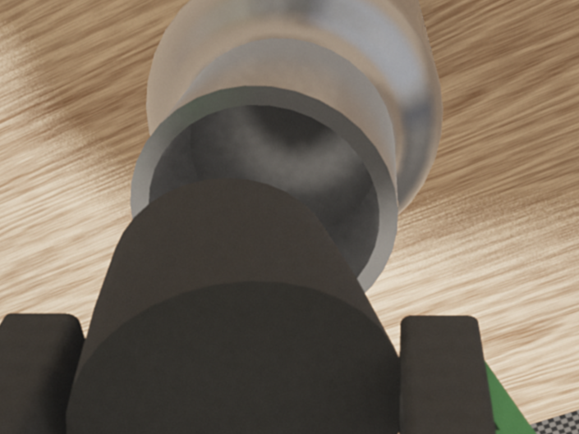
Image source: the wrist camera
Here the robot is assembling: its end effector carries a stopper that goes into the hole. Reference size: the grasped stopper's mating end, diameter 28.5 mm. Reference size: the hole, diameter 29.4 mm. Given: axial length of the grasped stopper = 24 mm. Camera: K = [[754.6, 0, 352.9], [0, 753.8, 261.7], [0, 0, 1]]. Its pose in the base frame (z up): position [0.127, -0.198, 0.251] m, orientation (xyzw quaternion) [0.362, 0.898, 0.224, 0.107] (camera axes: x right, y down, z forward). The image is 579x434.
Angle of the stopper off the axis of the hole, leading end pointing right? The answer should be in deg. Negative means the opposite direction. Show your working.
Leading end at (226, 278)
20 mm back along its center line: (240, 392)
If it were straight, that would be at (188, 386)
The difference has a component of 52.1 px right
At about 10.76 px/mm, that's 52.1 / 10.76 = 4.8 mm
Its tail end leans asin(4.8 / 20) = 14° that way, so its leading end points left
Final answer: -14
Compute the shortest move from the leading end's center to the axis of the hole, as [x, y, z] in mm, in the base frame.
[-4.1, 0.2, 0.0]
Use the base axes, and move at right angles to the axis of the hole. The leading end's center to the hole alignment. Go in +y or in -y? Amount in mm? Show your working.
Move right ≈ 2.0 mm, along [-0.43, 0.90, 0.00]
Move away from the camera ≈ -3.6 mm, along [0.90, 0.43, 0.00]
y: 2.0 × 0.9 + -3.6 × 0.43 = 0.3 mm
Final answer: 0.3 mm +y
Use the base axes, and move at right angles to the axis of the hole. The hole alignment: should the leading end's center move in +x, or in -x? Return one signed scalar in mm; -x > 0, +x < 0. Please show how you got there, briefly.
Move right ≈ 2.0 mm, along [-0.43, 0.90, 0.00]
Move away from the camera ≈ -3.6 mm, along [0.90, 0.43, 0.00]
x: 2.0 × -0.43 + -3.6 × 0.9 = -4.1 mm
Final answer: +4.1
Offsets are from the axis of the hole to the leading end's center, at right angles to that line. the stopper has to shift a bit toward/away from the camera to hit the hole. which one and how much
toward, 3.6 mm
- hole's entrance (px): (264, 217)
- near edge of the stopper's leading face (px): (257, 181)
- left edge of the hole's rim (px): (151, 179)
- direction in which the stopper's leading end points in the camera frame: [-0.21, -0.52, 0.83]
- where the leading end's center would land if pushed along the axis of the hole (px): (241, 236)
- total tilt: 14°
